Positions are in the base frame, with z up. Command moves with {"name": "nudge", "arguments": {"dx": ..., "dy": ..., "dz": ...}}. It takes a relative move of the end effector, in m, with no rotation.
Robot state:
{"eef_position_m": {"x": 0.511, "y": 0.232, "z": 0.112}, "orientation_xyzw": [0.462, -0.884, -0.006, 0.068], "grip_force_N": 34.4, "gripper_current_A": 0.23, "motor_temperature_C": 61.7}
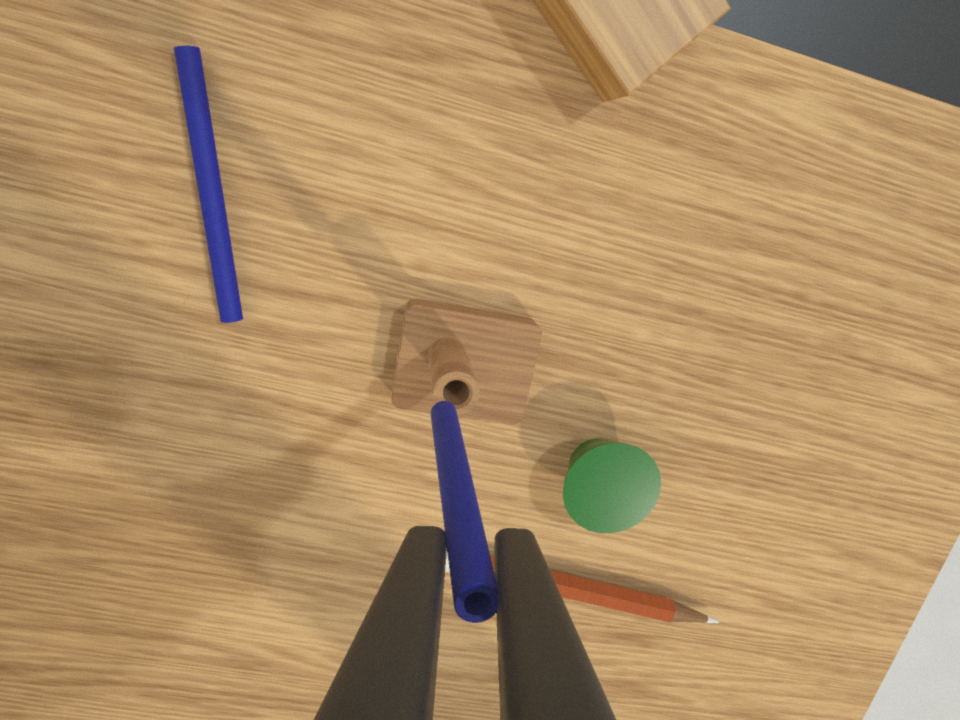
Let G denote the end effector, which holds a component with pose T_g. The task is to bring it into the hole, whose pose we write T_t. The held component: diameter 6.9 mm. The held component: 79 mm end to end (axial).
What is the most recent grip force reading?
34.4 N
